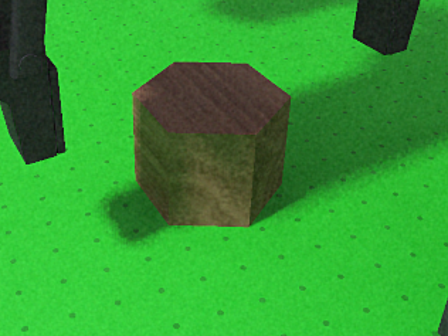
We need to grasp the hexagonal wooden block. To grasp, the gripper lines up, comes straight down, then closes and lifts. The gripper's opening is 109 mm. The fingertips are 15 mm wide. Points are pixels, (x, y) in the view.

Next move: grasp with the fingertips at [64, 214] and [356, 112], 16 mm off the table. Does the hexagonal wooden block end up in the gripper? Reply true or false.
true
